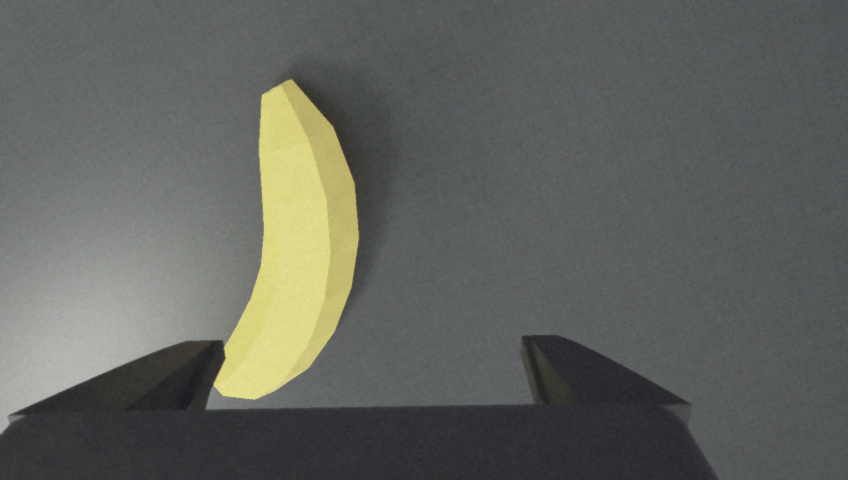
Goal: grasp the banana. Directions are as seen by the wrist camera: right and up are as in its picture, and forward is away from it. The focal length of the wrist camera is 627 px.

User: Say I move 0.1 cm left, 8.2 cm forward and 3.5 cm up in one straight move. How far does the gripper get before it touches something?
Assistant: About 7.1 cm
